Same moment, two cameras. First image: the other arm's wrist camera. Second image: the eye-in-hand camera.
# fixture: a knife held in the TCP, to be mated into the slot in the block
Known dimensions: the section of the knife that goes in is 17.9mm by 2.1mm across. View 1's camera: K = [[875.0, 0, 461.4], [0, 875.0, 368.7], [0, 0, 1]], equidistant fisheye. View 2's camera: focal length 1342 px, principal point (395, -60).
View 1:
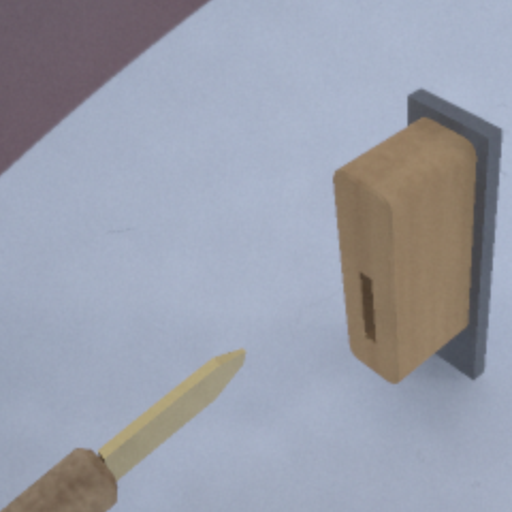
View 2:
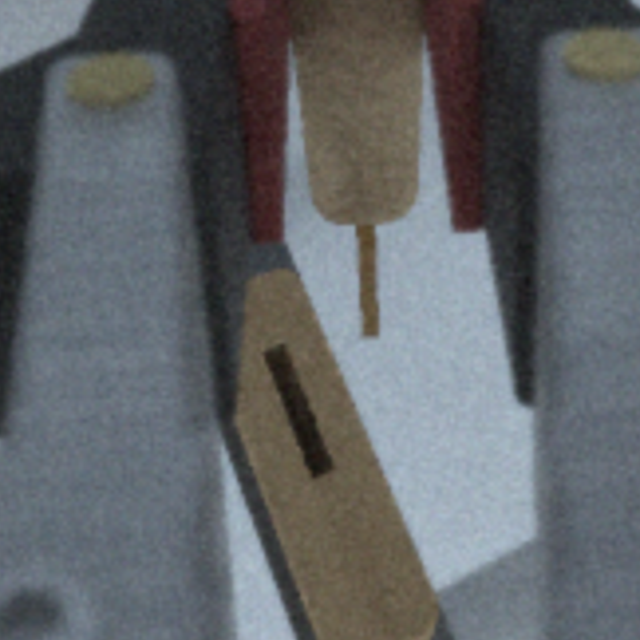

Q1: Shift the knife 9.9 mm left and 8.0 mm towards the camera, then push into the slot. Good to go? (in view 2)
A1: No. Turn the knife 21° counterclockwise, as seen from its tail end. Then make that move, and guide it straight in.
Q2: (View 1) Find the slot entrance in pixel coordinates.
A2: (367, 309)
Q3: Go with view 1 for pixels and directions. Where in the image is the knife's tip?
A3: (243, 356)
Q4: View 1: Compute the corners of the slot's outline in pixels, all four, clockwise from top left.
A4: (359, 272), (370, 280), (375, 343), (364, 335)
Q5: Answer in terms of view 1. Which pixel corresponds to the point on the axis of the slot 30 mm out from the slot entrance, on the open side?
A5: (256, 394)
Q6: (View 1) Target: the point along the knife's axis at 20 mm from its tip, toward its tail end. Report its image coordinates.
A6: (168, 416)
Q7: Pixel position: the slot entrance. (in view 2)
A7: (297, 408)
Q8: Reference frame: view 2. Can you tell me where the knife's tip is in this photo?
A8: (368, 290)
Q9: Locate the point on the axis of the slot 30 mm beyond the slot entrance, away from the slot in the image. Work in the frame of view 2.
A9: (290, 338)
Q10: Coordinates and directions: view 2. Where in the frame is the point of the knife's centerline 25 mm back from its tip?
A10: (365, 213)
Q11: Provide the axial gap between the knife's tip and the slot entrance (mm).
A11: 24.0
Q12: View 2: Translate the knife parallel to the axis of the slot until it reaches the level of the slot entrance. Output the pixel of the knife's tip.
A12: (365, 349)
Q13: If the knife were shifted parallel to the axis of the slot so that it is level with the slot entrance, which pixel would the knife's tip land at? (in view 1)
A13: (328, 292)
